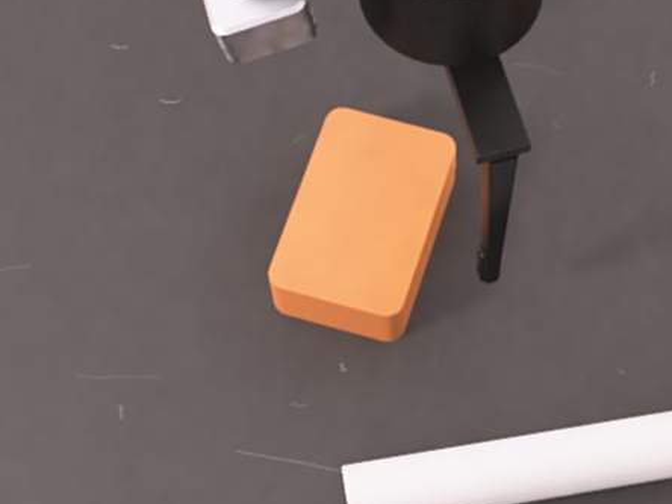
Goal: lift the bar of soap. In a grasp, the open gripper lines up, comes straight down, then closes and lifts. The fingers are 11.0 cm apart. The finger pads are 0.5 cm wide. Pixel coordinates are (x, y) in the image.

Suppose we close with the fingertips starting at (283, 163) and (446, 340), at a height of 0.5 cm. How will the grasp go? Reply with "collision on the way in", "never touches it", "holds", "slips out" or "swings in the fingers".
holds
